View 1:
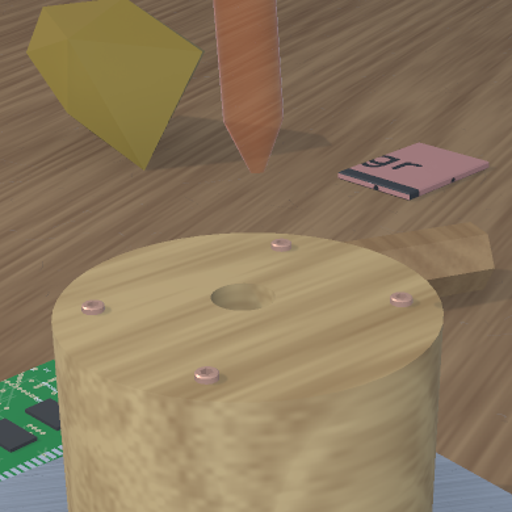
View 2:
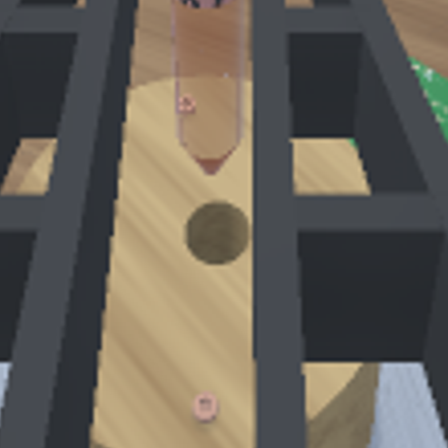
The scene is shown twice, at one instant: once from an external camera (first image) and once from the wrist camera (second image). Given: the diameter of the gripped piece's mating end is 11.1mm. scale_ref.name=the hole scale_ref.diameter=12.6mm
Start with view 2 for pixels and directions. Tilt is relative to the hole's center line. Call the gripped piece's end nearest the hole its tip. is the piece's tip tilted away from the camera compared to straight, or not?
no
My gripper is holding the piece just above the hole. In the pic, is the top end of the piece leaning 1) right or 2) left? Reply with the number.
1
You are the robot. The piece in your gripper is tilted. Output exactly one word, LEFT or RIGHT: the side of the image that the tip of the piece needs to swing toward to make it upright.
RIGHT
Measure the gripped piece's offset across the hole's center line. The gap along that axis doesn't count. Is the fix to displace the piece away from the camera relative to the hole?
Yes
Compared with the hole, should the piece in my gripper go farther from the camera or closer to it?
It should go farther from the camera.
